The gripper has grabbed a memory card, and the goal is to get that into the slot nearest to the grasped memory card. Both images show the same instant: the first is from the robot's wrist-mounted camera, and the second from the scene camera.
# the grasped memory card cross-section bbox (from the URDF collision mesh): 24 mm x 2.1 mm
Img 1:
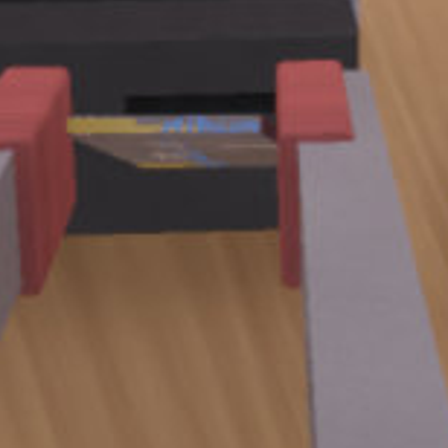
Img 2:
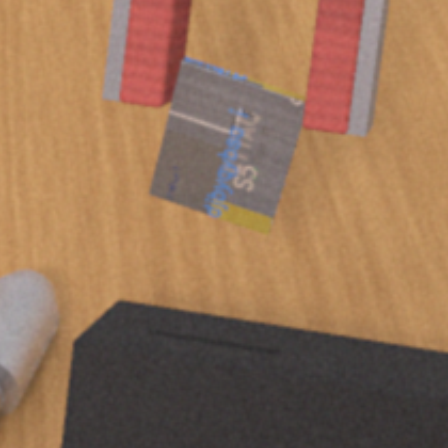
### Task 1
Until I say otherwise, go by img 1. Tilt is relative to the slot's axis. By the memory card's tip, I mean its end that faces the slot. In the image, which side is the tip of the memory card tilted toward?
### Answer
Right
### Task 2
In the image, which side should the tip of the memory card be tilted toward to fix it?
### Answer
Left
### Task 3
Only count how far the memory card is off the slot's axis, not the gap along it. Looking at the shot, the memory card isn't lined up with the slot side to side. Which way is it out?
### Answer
Right
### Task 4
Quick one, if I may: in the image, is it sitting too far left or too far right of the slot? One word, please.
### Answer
right
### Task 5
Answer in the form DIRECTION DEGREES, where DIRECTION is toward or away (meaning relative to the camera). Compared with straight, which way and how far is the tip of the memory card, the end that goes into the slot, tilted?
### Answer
away 26.6
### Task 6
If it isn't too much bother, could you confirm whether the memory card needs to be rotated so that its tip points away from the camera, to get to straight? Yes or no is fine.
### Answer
No
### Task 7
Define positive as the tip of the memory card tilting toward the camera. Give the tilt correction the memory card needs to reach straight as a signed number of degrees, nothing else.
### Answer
26.6
